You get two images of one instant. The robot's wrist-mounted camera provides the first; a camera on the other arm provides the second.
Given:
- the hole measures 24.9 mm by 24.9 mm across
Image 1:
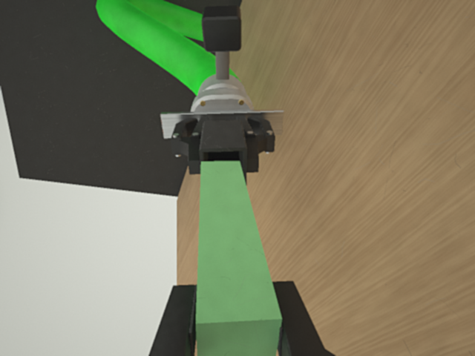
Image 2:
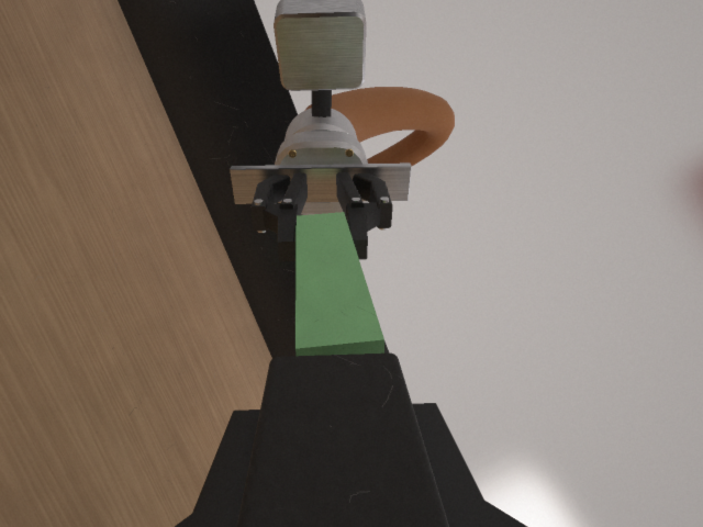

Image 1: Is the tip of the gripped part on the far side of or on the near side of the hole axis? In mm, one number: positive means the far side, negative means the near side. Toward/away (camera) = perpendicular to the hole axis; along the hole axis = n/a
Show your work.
Image 1: tip at [220, 178], hole at [223, 168]
Image 2: tip at [342, 379], hole at [335, 407]
Let g be the gap along the axis, d the offset away from image 1's camera, and s the offset to the right in image 1
s ≈ -2.3 mm
In image 1 it looks 5.9 mm out along the axis: 0.5 g + 0.86 d + 0.01 s = 5.9
In image 2 it looks 7.2 mm out along the axis: 0.64 g - 0.77 d = 7.2
Solving: g = 11.5 mm, d = 0.2 mm
So: 0.2
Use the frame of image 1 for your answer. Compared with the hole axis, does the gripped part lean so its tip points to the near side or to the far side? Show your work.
Tip at [220, 178]
50 mm back along its center line: [225, 228]
If it were straight, that would be at [220, 235]
The difference has a component of 6.5 px to the near side
At about 1.62 px/mm, that's 6.5 / 1.62 = 4.0 mm
Its rear end leans asin(4.0 / 50) = 5° that way, so its tip points to the far side
So: Far side
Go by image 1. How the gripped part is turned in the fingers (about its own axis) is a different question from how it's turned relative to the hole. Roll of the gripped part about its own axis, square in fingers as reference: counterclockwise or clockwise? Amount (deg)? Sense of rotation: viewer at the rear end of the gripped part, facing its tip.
Clockwise, 3°
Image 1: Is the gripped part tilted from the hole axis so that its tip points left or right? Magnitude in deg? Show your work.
Tip at [220, 178]
50 mm back along its center line: [225, 228]
If it were straight, that would be at [220, 235]
The difference has a component of 5.2 px right
At about 2.16 px/mm, that's 5.2 / 2.16 = 2.4 mm
Its rear end leans asin(2.4 / 50) = 3° that way, so its tip points left
So: Left, 3°
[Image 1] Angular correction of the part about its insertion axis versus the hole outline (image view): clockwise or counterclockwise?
counterclockwise
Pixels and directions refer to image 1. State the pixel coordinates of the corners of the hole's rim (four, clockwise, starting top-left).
[203, 152], [243, 151], [242, 184], [205, 185]
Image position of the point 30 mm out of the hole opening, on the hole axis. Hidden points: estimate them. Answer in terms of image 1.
[224, 195]
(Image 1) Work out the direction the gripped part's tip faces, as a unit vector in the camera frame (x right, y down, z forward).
[-0.08, -0.44, 0.89]
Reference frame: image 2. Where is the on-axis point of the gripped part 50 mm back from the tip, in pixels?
[329, 289]
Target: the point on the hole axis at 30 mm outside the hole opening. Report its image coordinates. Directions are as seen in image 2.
[332, 342]
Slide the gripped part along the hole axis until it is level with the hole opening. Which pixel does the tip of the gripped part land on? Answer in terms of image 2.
[344, 408]
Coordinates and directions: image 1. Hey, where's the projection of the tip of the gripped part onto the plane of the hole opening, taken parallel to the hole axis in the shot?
[220, 169]
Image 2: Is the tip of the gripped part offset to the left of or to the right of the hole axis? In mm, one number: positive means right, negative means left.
2.3
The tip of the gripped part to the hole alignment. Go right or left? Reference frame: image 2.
Left
